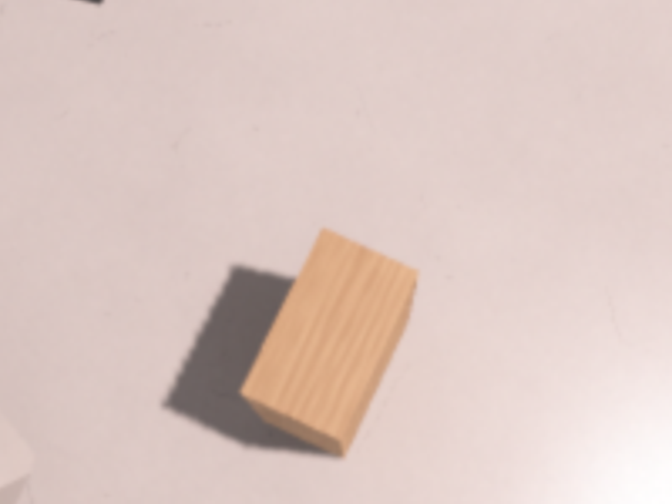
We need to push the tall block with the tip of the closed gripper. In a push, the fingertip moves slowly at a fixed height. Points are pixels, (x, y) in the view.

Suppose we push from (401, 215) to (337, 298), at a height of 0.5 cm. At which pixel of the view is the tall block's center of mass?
(334, 353)

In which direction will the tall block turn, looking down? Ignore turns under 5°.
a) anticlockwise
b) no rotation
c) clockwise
a
